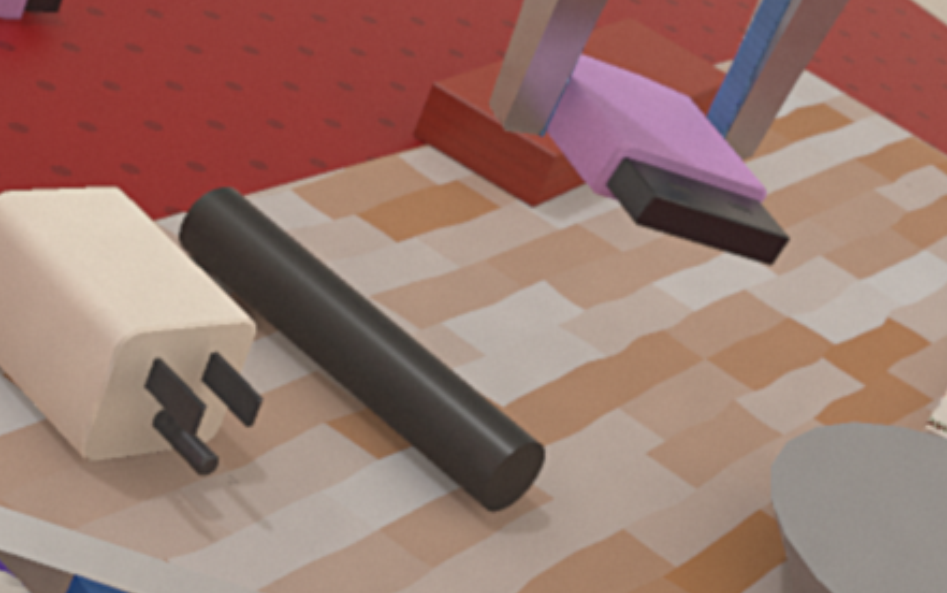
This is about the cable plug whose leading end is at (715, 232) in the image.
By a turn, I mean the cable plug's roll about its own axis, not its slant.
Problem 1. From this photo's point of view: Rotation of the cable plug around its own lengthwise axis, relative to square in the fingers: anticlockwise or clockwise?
Clockwise

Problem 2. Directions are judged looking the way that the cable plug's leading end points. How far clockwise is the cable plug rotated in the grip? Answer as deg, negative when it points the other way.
-9.6

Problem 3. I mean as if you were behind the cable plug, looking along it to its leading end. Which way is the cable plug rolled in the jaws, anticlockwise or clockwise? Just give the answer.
Anticlockwise
